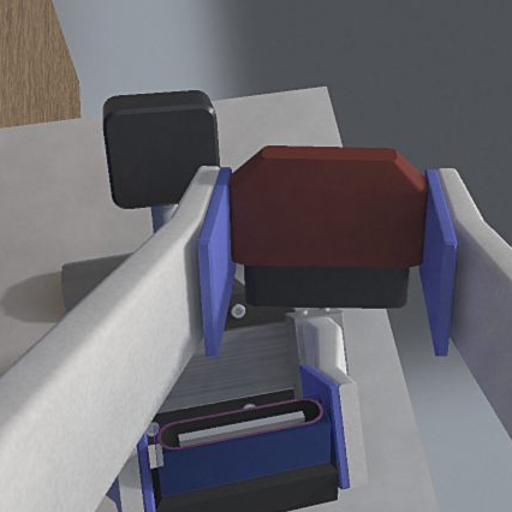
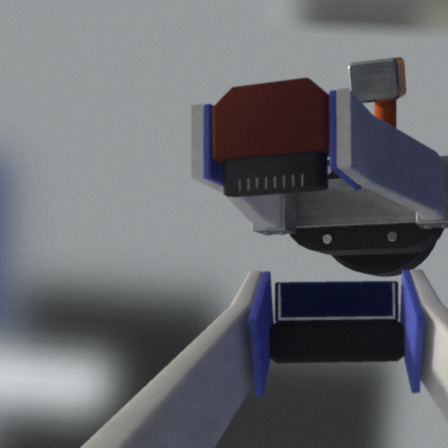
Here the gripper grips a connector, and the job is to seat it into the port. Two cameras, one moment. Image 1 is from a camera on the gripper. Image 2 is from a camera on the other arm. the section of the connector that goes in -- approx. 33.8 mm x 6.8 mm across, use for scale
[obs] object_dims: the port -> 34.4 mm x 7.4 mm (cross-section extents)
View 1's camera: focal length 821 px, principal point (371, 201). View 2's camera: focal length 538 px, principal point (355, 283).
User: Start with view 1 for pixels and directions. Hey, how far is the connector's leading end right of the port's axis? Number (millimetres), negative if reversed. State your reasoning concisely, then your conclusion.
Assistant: Leading end at (326, 300), port at (242, 422)
Gap along the axis ≈ 28.0 mm
Pushed straight in, it lands at (325, 406)
Its miss has a component of 83.2 px right
Scale that way ≈ 4.59 px/mm
Offset = 83.2 / 4.59 = 18.1 mm
Answer: 18.1
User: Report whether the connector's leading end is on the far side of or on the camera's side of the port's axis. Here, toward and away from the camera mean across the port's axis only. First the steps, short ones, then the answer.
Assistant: View 1: leading end at (326, 300), port at (242, 422)
View 2: leading end at (275, 192), port at (336, 282)
Let g be the gap along the axis, d the offset away from view 1's camera, and s the offset to the right in view 1
s ≈ 18.1 mm
In view 1 it looks 23.2 mm out along the axis: 0.76 g + 0.65 d - 0.04 s = 23.2
In view 2 it looks 27.9 mm out along the axis: 1.0 g + 0.04 d - 0.01 s = 27.9
Solving: g = 27.9 mm, d = 4.2 mm
Answer: far side
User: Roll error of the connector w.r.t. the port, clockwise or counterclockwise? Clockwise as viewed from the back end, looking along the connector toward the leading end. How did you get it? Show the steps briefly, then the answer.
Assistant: Across its leading end, its midline runs from (245, 299) to (406, 301)
Matched to the port, that would run from (246, 311) to (401, 289)
So it's rolled about 16° clockwise
Answer: clockwise
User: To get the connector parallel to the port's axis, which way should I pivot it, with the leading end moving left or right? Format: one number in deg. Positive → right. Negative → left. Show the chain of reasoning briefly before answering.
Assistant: Leading end at (326, 300)
30 mm back along its center line: (329, 166)
If it were straight, that would be at (328, 167)
The difference has a component of 1.6 px right
At about 5.19 px/mm, that's 1.6 / 5.19 = 0.3 mm
Its back end leans asin(0.3 / 30) = 1° that way, so its leading end points left
Answer: 1
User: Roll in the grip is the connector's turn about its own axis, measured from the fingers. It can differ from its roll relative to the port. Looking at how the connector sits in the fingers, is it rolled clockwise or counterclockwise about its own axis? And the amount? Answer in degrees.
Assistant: 0°
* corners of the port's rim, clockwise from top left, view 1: (159, 426), (314, 397), (323, 419), (163, 450)
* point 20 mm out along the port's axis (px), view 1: (239, 346)
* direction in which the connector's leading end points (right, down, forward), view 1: [-0.04, 0.91, 0.42]
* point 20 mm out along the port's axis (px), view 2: (335, 217)
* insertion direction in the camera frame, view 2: [0.01, 1.00, -0.04]
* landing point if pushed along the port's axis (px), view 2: (275, 282)
